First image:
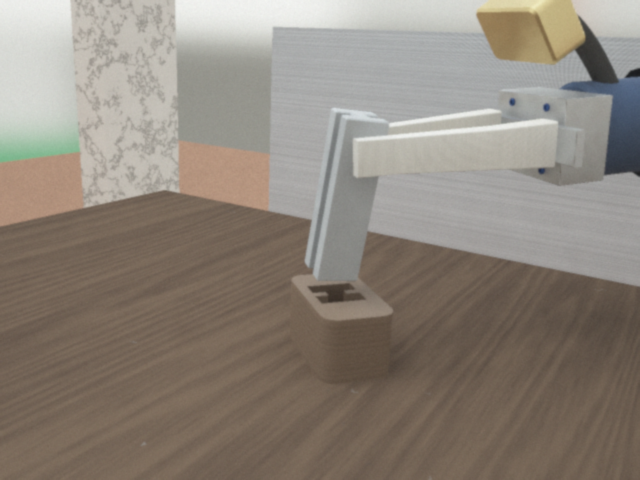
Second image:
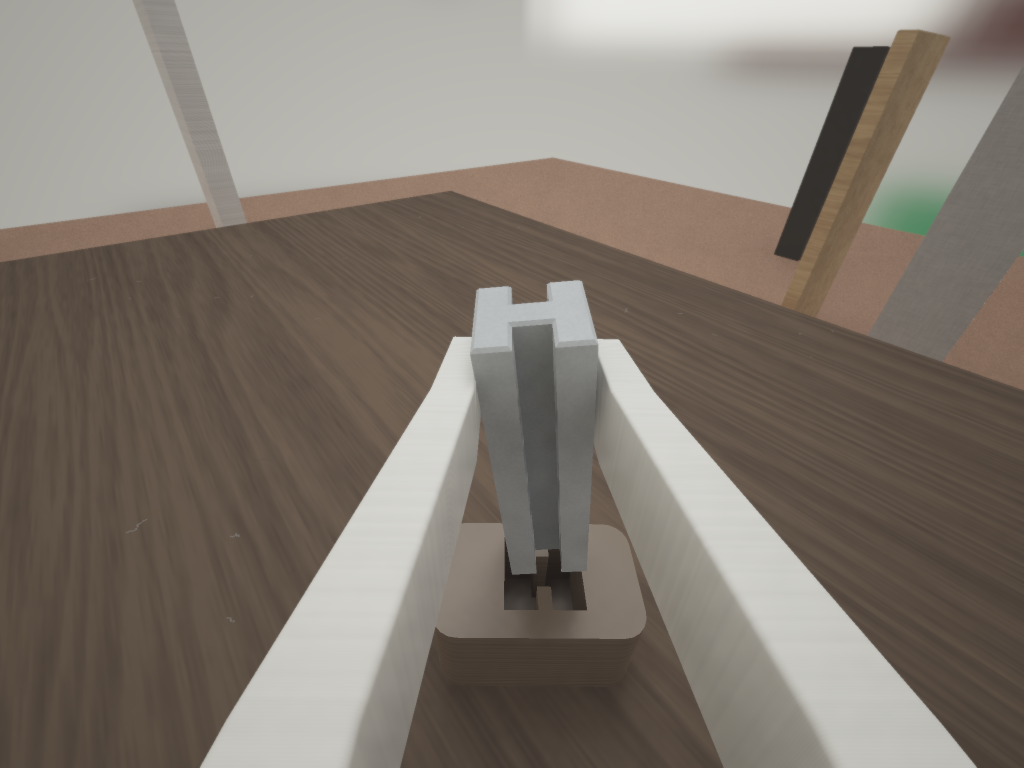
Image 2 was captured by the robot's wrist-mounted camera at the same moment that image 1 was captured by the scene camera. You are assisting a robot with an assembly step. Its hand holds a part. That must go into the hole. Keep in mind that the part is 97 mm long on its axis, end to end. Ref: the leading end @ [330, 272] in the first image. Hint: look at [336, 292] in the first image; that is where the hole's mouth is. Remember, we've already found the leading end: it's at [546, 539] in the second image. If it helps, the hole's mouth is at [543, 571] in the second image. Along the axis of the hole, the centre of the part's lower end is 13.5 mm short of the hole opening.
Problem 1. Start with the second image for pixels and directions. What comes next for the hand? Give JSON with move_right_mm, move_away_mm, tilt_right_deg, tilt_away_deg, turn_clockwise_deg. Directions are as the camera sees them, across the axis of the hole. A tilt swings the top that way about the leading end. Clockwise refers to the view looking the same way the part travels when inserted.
{"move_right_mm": 0.0, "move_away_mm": -4.4, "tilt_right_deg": 5, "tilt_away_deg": 6, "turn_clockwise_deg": 0}
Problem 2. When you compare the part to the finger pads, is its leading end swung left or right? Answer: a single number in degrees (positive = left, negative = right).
-6
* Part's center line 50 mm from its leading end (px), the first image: [344, 195]
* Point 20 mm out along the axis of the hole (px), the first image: [337, 262]
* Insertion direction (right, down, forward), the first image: [-0.04, 0.96, 0.29]
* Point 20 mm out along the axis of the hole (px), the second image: [546, 539]
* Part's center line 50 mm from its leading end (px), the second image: [540, 451]
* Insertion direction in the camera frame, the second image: [-0.02, 0.81, 0.59]
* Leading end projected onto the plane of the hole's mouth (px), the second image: [544, 560]
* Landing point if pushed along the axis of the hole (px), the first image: [329, 292]
